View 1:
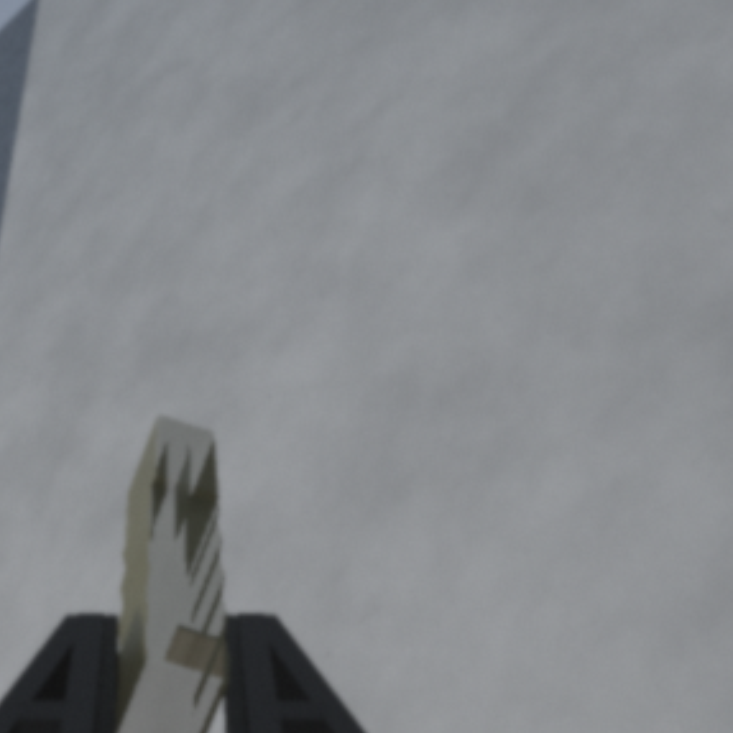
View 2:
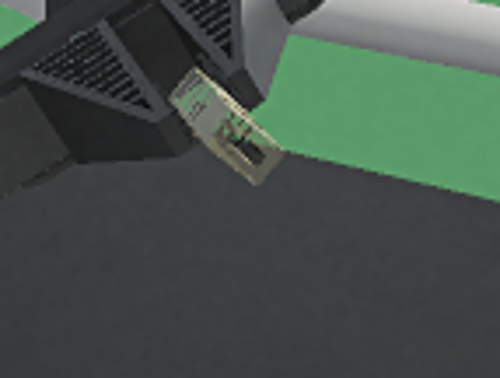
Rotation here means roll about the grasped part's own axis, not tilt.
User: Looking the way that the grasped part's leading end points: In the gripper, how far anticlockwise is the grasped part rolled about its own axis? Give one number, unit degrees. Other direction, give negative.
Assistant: -19
